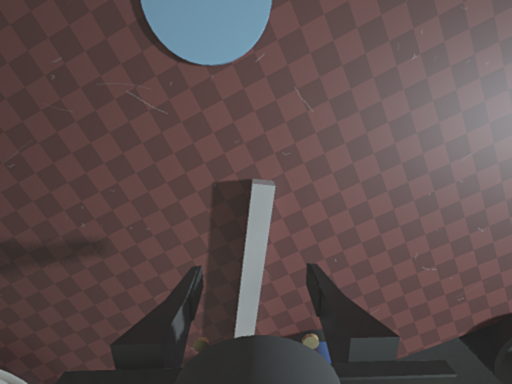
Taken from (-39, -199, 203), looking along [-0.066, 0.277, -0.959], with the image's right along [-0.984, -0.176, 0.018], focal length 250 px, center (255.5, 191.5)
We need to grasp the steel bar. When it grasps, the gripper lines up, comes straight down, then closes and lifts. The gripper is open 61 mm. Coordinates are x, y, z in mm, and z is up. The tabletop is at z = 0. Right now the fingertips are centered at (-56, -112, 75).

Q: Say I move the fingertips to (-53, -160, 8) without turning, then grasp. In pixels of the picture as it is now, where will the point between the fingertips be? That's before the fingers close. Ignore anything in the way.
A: (259, 172)

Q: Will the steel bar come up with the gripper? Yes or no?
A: No

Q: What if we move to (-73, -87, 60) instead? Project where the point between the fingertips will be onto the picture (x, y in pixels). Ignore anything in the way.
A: (272, 296)

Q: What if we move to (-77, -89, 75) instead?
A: (280, 311)

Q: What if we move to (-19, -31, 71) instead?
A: (181, 363)

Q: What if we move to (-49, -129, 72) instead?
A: (247, 245)

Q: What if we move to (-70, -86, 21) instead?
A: (265, 263)

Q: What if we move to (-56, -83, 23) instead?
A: (247, 266)

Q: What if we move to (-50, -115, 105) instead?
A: (244, 304)
